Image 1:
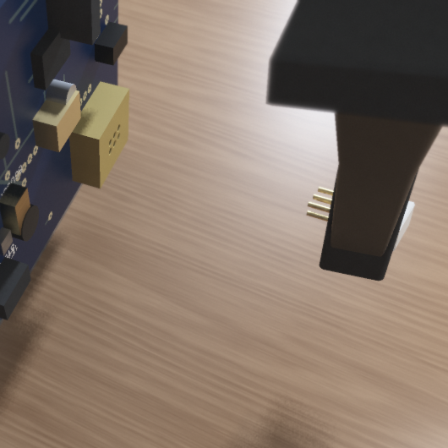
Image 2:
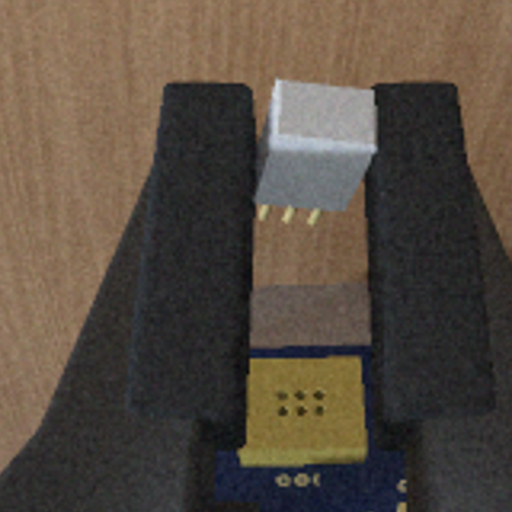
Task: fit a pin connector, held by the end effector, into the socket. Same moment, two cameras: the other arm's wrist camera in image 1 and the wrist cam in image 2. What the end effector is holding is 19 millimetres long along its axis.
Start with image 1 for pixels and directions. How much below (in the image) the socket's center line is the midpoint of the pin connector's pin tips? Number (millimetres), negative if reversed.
1.6
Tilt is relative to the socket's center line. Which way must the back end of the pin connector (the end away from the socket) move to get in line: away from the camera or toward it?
Away from the camera
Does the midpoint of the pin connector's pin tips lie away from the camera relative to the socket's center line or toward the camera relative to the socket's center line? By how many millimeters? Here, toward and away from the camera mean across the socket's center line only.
Away, 2.3 mm
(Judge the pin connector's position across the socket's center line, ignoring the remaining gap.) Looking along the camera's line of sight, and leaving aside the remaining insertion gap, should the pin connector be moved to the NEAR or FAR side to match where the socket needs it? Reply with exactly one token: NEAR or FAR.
NEAR
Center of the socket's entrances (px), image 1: (114, 139)
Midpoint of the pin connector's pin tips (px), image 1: (312, 201)
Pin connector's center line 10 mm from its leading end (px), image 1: (359, 214)
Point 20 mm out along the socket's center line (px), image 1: (198, 162)
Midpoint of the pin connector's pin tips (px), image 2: (288, 208)
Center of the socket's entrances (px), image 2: (301, 402)
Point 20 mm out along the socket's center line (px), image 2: (298, 342)
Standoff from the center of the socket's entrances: 45.6 mm
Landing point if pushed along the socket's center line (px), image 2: (297, 386)
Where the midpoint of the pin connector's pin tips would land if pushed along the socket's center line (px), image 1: (115, 147)
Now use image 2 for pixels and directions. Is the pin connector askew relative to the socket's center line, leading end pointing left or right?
Left
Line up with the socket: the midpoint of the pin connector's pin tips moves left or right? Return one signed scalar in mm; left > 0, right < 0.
-0.5
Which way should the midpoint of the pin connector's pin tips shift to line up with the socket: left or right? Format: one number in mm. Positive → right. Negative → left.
0.5
